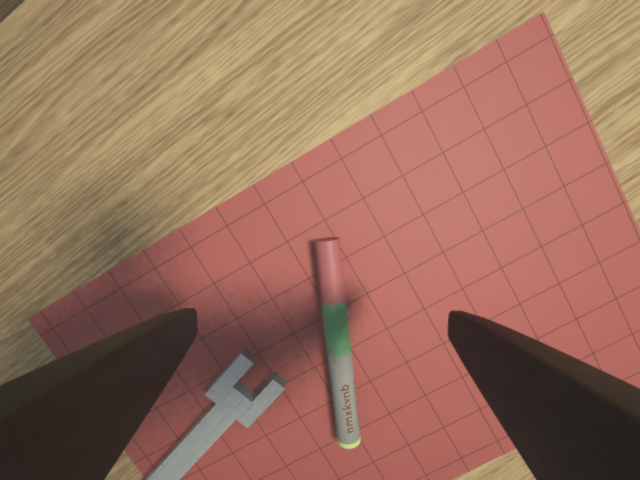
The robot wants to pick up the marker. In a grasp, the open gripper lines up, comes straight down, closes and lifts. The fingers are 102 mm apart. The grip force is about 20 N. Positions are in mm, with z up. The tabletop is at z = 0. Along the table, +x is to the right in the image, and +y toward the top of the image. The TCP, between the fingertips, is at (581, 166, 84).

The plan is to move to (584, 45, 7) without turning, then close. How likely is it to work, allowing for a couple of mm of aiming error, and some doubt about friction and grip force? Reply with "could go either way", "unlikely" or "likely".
could go either way

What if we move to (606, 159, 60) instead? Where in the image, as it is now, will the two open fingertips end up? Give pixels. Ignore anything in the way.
(268, 314) and (479, 316)

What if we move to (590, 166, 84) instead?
(220, 321) and (471, 323)

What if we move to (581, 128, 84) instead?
(202, 406) and (442, 409)

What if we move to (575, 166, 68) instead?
(199, 306) and (422, 308)
